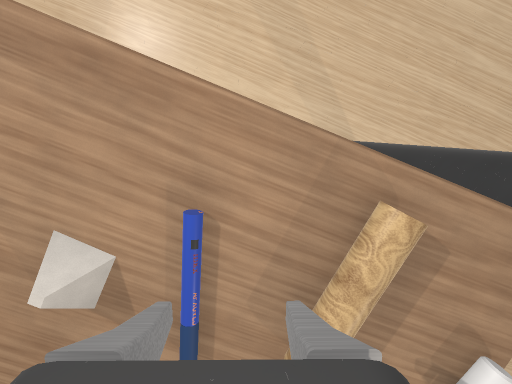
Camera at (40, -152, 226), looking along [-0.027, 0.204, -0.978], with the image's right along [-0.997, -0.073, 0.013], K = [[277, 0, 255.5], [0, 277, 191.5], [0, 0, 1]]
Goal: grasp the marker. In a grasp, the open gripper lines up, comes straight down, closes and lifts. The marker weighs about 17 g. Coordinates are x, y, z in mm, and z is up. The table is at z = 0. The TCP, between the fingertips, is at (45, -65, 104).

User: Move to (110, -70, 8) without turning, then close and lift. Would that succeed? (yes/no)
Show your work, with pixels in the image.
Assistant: Open fingertips: (126, 228) and (194, 228)
Their height above the table: 8 mm
Way in: a finger hits the marker at (192, 226).
Answer: no
